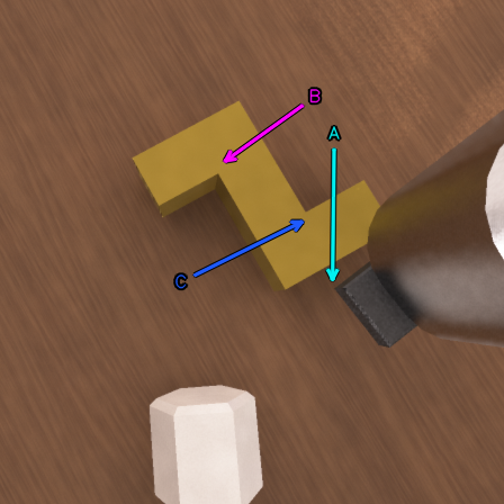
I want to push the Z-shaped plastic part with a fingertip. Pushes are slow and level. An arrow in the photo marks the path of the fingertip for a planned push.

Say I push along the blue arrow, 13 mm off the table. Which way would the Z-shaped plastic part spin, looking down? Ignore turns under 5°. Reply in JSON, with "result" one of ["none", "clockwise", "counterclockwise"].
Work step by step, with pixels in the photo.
The push goes from [195, 275] to [301, 221].
In the photo, it goes mostly right.
The center of mass is at [257, 199].
The push's line passes below the center of mass.
Pushing right, below the center of mass, turns it counterclockwise.
Answer: {"result": "counterclockwise"}
